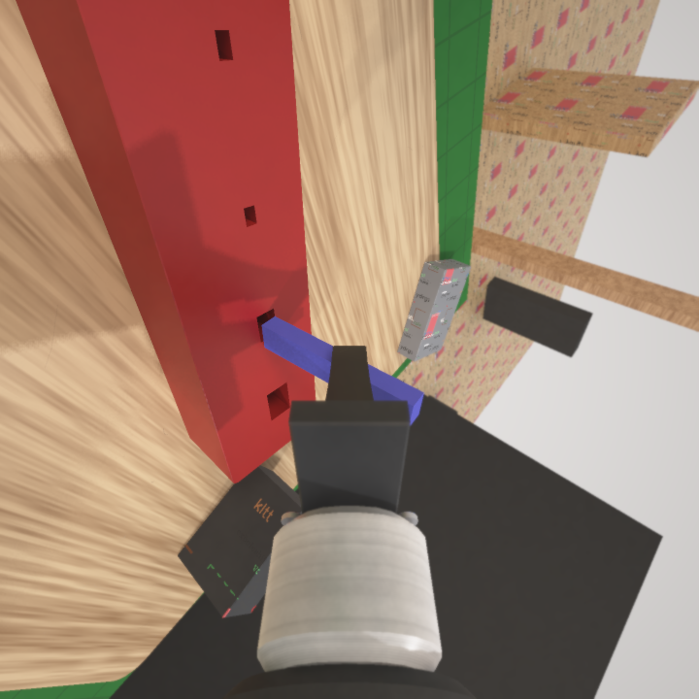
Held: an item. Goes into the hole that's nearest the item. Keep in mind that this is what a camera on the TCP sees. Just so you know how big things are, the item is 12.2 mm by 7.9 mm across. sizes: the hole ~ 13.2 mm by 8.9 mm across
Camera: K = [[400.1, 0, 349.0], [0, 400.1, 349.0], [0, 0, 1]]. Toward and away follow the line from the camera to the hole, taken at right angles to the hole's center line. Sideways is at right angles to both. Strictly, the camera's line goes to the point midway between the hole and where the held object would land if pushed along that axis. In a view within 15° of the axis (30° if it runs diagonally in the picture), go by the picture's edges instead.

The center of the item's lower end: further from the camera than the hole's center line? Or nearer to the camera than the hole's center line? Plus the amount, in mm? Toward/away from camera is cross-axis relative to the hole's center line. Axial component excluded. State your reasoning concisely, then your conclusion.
Tip at (269, 332), hole at (267, 325)
Gap along the axis ≈ 0.9 mm
Pushed straight in, it lands at (268, 331)
Its miss has a component of 3.9 px further from the camera
Scale that way ≈ 1.61 px/mm
Offset = 3.9 / 1.61 = 2.4 mm
So: further, 2.4 mm

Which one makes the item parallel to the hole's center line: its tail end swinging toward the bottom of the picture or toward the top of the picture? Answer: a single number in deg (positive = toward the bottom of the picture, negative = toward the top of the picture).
4

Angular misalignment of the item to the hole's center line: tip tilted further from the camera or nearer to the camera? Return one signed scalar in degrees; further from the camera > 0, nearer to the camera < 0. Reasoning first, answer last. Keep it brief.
If it were straight, the item would be seen about 48° from end-on
It's seen about 55° from end-on
Its tail end leans 55 - 48 = 7° further from the camera, so its tip points nearer to the camera
So: -7
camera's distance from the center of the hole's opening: 17.3 cm
